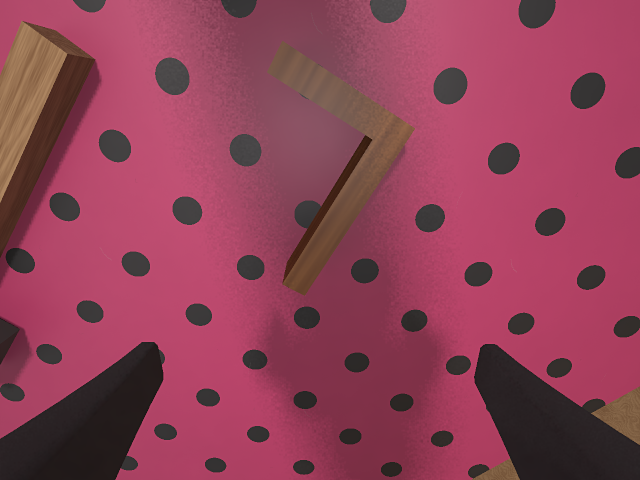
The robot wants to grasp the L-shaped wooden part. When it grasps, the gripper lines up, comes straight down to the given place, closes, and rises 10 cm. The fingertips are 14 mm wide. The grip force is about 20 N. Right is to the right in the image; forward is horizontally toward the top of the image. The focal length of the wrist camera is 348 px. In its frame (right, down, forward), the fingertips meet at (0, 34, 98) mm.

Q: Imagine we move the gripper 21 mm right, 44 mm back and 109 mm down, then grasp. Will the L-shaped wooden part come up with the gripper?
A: No
